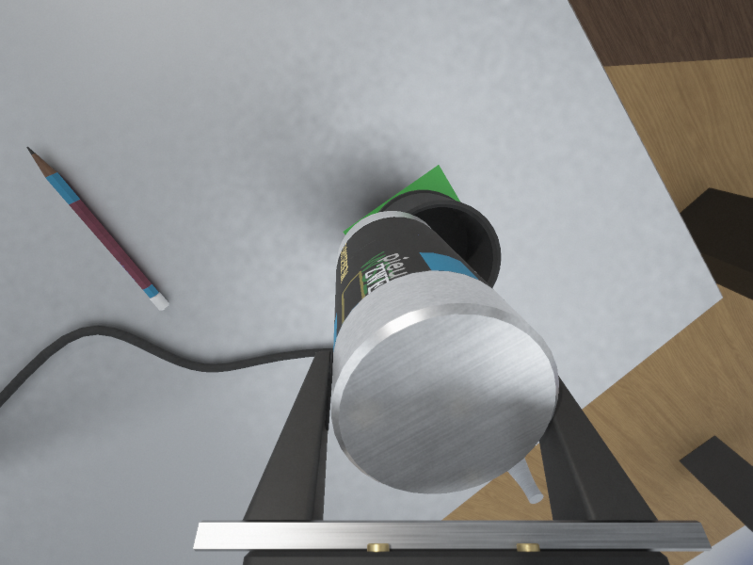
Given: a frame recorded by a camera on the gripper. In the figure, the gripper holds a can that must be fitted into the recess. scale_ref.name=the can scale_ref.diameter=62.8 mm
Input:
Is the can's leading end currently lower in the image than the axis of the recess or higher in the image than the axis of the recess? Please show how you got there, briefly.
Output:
Leading end at (389, 263), recess at (439, 264)
Gap along the axis ≈ 3.1 mm
Pushed straight in, it lands at (389, 262)
Its miss has a component of 3.8 px up in the image
Scale that way ≈ 1.61 px/mm
Offset = 3.8 / 1.61 = 2.4 mm
Answer: Higher

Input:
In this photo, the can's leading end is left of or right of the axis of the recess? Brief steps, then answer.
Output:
Leading end at (389, 263), recess at (439, 264)
Gap along the axis ≈ 3.1 mm
Pushed straight in, it lands at (389, 262)
Its miss has a component of 50.5 px left
Scale that way ≈ 1.64 px/mm
Offset = 50.5 / 1.64 = 30.8 mm
Answer: Left

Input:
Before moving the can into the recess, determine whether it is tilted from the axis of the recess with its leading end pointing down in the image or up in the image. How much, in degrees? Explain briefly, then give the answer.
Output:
Leading end at (389, 263)
50 mm back along its center line: (403, 296)
If it were straight, that would be at (403, 291)
The difference has a component of 5.8 px down in the image
At about 2.03 px/mm, that's 5.8 / 2.03 = 2.9 mm
Its back end leans asin(2.9 / 50) = 3° that way, so its leading end points up in the image
Answer: Up, 3 deg
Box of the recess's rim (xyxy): [383, 207, 494, 316]
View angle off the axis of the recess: 21 deg
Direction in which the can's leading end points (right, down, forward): [-0.09, -0.36, 0.93]
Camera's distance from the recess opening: 22.9 cm
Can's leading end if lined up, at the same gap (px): (440, 266)
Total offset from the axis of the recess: 30.9 mm
